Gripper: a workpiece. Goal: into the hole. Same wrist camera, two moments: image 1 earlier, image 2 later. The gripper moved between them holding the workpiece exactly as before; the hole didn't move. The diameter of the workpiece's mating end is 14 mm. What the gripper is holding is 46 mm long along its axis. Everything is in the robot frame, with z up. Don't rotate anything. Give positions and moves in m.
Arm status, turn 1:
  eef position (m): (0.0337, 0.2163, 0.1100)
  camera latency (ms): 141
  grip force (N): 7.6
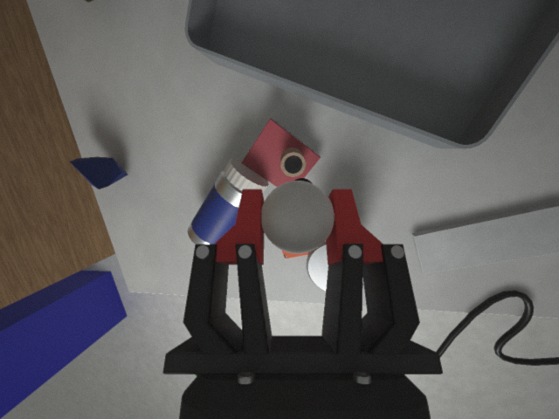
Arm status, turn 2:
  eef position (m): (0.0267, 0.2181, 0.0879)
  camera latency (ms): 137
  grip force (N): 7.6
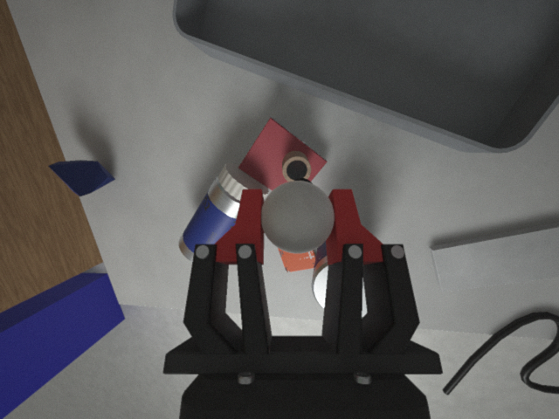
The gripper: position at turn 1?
(0.0337, 0.2163, 0.1100)

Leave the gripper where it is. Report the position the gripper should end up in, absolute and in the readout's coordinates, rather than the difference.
(0.0267, 0.2181, 0.0879)
